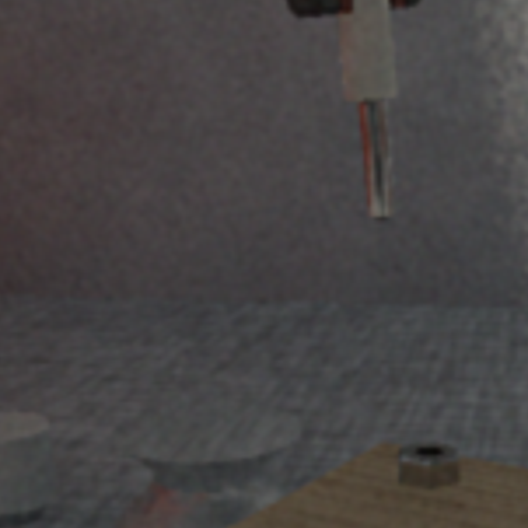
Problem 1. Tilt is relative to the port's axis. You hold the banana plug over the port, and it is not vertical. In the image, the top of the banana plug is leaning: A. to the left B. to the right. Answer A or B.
A

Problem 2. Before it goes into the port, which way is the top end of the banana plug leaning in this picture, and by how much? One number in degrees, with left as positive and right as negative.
5°

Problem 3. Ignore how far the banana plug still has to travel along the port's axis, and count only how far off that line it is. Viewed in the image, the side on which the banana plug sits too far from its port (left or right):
Left

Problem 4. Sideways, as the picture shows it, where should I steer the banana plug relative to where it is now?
Further right
